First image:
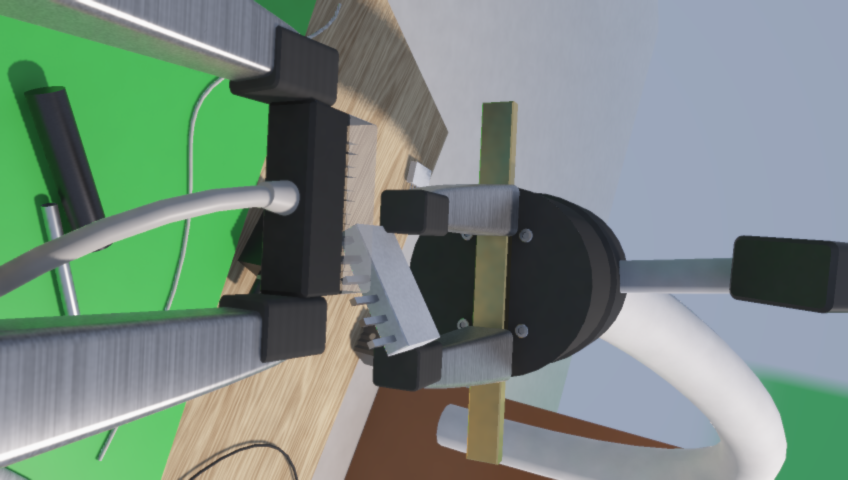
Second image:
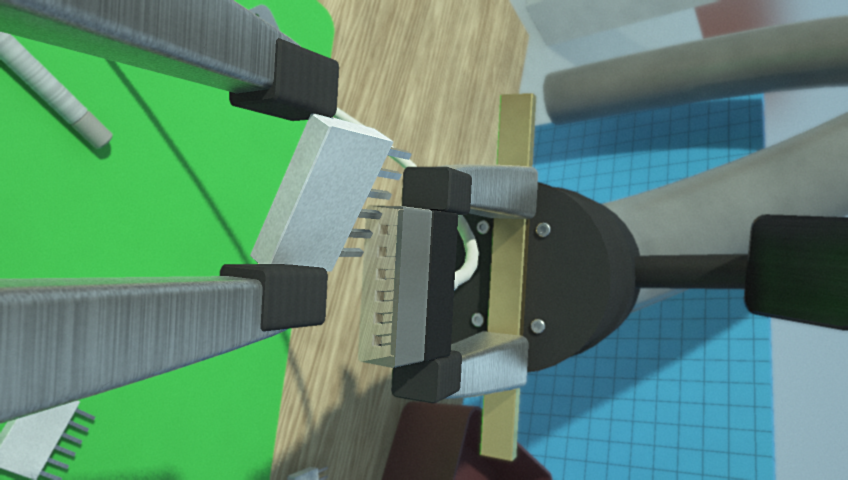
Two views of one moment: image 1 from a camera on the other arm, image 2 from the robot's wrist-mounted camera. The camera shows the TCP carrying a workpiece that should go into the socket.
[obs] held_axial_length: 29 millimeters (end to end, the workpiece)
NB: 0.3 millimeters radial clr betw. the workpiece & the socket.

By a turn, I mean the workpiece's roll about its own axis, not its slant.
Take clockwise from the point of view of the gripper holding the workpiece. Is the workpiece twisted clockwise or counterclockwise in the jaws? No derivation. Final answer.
Clockwise
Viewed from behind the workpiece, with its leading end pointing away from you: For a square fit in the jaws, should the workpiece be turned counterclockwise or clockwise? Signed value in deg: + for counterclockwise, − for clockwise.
29
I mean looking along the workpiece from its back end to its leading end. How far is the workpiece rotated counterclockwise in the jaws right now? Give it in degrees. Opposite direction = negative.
-29
